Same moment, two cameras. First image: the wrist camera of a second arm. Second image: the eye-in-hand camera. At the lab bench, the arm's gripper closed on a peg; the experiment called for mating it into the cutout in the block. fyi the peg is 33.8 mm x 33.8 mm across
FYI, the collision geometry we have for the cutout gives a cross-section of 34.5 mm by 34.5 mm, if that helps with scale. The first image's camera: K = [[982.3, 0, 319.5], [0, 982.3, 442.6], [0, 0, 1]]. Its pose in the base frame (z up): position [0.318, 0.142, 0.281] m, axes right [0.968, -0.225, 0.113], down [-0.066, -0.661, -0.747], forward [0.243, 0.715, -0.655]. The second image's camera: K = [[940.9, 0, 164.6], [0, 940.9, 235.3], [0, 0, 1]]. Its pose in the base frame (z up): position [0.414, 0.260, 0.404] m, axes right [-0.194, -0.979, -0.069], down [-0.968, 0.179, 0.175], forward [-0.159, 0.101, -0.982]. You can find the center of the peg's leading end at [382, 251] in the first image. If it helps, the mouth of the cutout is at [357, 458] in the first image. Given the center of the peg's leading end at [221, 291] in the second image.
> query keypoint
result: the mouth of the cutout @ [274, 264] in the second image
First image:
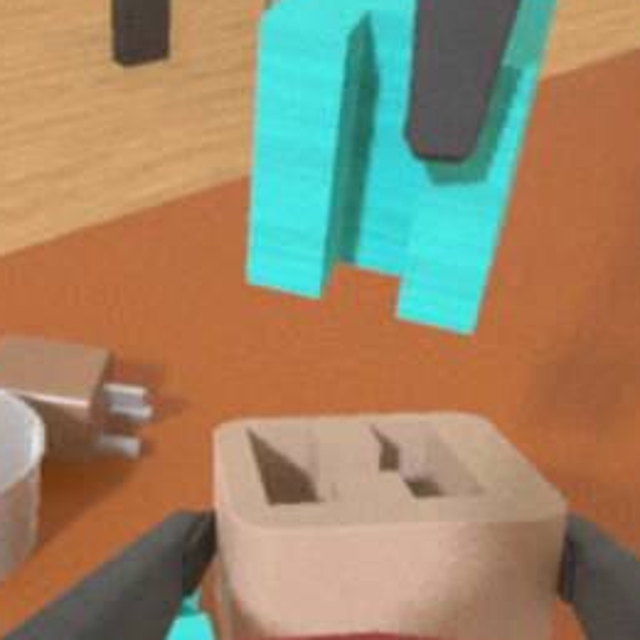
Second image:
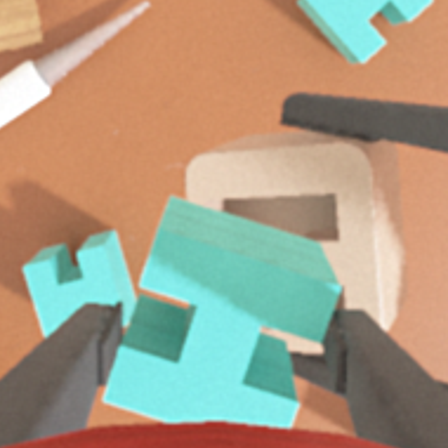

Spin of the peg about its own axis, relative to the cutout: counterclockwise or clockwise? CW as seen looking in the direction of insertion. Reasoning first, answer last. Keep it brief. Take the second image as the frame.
Across its leading end, its midline runs from [147, 268] to [295, 315]
Matched to the cutout, that would run from [144, 299] to [298, 284]
So it's rolled about 24° clockwise
Final answer: clockwise
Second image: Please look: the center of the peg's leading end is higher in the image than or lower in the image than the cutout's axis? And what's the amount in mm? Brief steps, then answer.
Leading end at [221, 291], cutout at [274, 264]
Gap along the axis ≈ 34.8 mm
Pushed straight in, it lands at [271, 253]
Its miss has a component of 10.7 px up in the image
Scale that way ≈ 3.84 px/mm
Offset = 10.7 / 3.84 = 2.8 mm
Final answer: higher, 2.8 mm
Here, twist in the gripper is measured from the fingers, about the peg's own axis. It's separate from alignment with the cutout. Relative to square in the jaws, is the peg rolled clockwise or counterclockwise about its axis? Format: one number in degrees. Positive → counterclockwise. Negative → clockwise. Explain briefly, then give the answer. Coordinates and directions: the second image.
Across its leading end, its midline runs from [147, 268] to [295, 315]
Square in the fingers, that would run from [143, 290] to [299, 293]
So it's rolled about 17° clockwise
Final answer: -17
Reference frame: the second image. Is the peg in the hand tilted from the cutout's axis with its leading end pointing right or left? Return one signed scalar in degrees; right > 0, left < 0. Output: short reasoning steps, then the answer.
Leading end at [221, 291]
30 mm back along its center line: [220, 332]
If it were straight, that would be at [164, 336]
The difference has a component of 52.3 px right
At about 4.96 px/mm, that's 52.3 / 4.96 = 10.5 mm
Its back end leans asin(10.5 / 30) = 20° that way, so its leading end points left
Final answer: -20
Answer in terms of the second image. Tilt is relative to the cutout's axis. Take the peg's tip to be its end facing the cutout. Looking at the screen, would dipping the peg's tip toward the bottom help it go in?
No
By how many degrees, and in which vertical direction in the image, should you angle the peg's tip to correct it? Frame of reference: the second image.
3° up
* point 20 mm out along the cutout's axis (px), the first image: [361, 344]
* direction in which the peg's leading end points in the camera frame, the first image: [-0.09, 0.75, 0.66]
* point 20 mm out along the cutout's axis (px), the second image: [247, 286]
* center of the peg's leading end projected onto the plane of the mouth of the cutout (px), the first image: [372, 456]
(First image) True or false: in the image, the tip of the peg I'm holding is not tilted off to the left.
False
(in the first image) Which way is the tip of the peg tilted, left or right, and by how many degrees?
Left, 5 degrees
